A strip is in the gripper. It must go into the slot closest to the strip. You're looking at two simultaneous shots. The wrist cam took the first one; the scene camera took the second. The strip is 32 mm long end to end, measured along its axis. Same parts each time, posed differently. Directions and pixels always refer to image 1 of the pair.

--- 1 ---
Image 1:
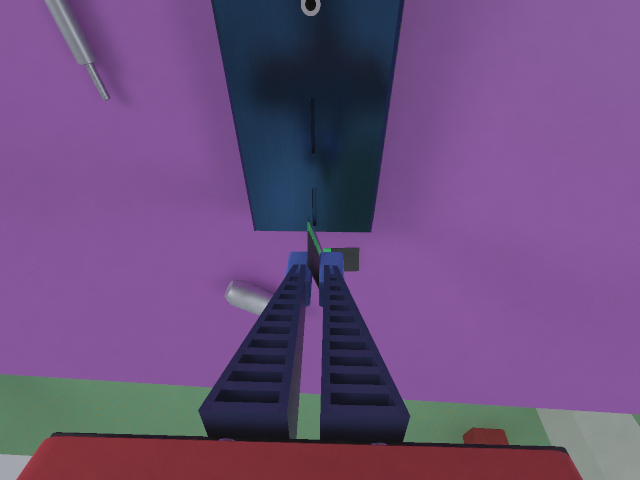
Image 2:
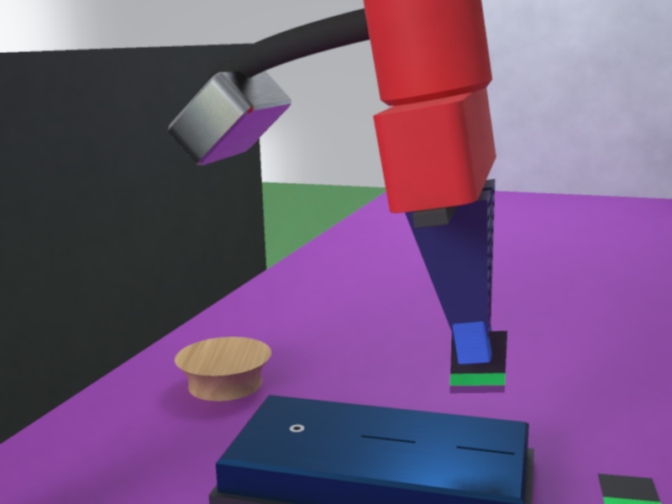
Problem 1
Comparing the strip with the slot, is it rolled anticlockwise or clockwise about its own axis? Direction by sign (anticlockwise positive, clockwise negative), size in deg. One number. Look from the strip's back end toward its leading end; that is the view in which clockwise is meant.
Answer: 16
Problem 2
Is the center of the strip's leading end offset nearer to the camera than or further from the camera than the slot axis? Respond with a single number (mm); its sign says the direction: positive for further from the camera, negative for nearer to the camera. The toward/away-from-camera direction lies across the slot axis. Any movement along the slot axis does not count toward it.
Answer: -5.0
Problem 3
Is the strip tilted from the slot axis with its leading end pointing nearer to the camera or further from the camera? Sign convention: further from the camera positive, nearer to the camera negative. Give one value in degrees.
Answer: 0
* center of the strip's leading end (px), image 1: (316, 236)
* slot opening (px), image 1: (314, 208)
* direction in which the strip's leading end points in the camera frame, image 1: [-0.02, -0.69, 0.73]

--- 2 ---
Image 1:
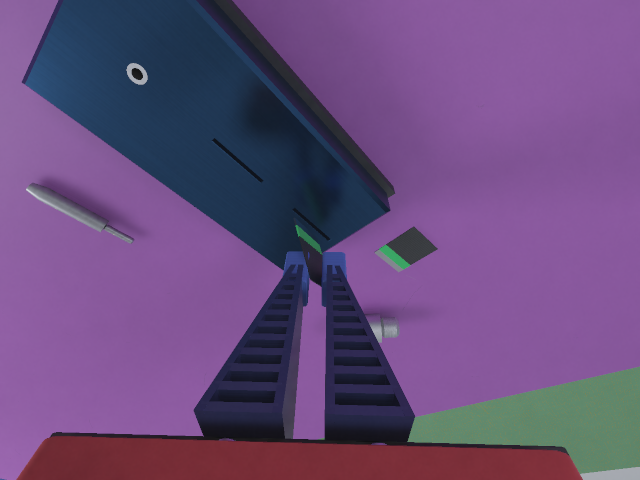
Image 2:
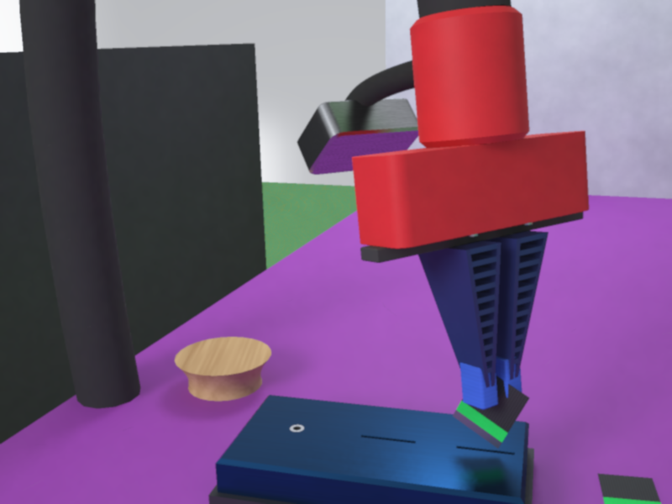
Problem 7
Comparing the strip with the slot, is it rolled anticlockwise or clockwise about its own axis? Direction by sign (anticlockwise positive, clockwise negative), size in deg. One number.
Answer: -16
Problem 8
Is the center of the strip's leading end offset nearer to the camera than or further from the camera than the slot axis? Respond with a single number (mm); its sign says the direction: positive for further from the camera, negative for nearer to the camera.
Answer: -4.5
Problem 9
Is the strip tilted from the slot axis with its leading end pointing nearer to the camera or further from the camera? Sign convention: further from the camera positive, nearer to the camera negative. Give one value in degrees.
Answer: -18
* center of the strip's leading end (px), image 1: (306, 229)
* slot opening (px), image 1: (312, 225)
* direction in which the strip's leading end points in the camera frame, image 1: [-0.26, -0.85, 0.47]
